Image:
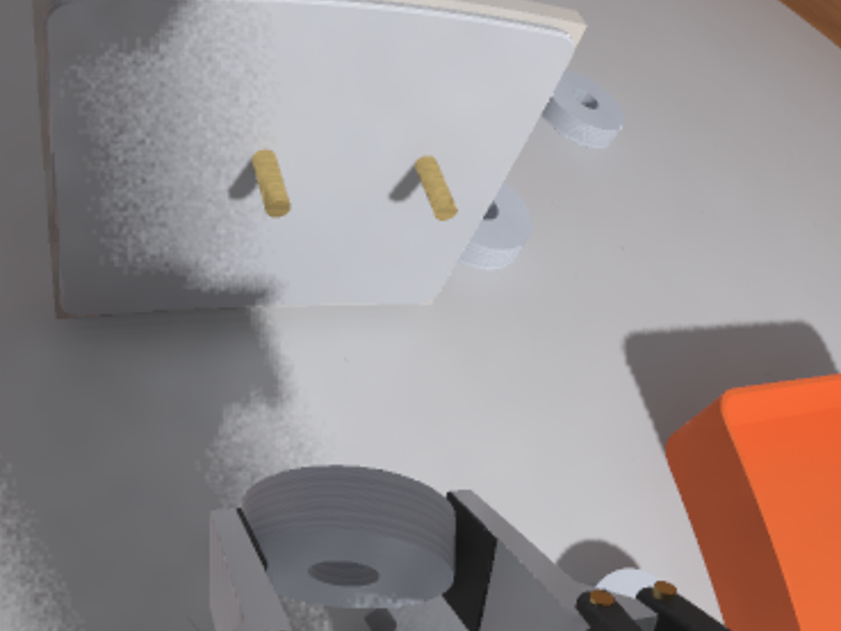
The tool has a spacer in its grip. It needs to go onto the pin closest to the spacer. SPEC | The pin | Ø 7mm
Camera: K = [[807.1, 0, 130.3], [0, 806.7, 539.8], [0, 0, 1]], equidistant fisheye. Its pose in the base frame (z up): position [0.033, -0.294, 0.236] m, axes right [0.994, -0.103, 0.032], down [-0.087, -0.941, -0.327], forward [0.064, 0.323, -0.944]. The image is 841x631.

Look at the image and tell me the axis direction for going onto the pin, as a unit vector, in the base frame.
[0.00, 1.00, 0.00]

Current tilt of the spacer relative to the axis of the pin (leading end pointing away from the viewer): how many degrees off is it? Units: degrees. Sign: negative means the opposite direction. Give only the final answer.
+7

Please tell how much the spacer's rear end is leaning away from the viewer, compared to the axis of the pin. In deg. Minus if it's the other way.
-7

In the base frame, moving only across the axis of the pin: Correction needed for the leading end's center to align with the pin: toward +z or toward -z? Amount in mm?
0.1 mm +z

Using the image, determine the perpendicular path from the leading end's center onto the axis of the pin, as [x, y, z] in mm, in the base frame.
[0.7, 0.0, 0.1]
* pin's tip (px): (278, 208)
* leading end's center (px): (348, 514)
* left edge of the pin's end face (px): (265, 212)
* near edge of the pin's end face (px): (276, 200)
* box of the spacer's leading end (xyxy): [242, 464, 455, 554]
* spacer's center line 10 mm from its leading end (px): (345, 557)
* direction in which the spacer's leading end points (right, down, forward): [0.17, -0.92, 0.35]
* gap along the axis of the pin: 86.6 mm
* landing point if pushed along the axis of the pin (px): (275, 209)
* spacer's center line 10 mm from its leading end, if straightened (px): (357, 558)
